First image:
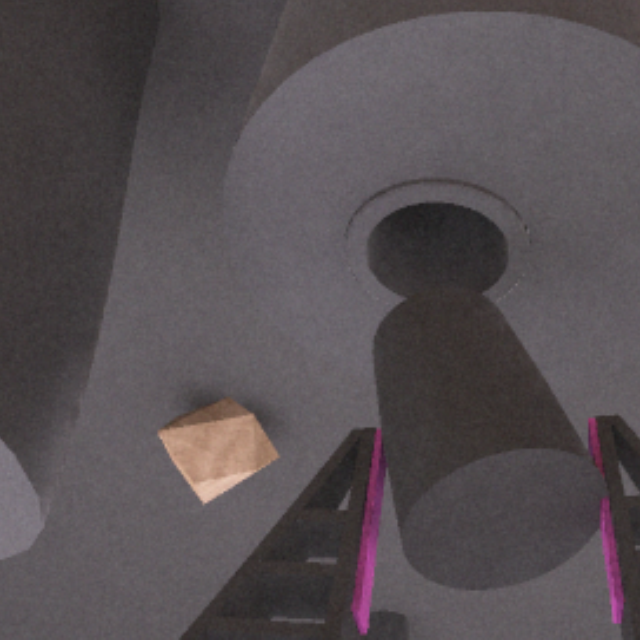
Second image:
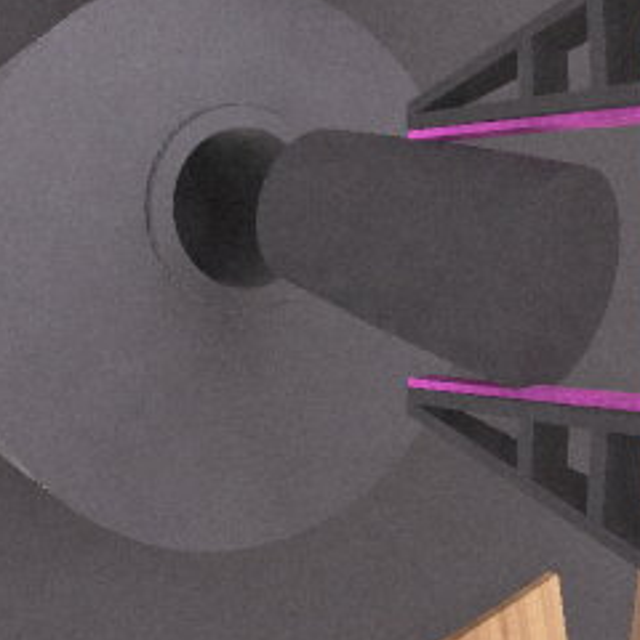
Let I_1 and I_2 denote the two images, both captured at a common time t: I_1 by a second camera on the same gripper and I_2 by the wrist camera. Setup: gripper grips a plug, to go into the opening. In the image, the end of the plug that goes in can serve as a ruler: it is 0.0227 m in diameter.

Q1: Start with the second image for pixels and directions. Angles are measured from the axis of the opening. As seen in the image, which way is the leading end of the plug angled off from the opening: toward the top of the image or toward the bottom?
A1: top

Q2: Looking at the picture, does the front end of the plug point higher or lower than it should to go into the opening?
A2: higher

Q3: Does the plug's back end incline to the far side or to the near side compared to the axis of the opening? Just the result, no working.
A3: Far side

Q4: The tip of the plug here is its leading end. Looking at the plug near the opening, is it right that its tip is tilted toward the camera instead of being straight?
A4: Yes
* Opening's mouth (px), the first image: [437, 255]
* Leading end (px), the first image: [440, 344]
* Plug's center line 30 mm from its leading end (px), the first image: [494, 490]
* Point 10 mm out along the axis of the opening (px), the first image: [435, 302]
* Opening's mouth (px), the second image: [247, 207]
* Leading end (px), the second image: [317, 207]
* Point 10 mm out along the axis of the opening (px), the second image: [283, 204]
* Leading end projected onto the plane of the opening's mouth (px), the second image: [246, 213]
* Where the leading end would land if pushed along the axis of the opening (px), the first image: [442, 256]
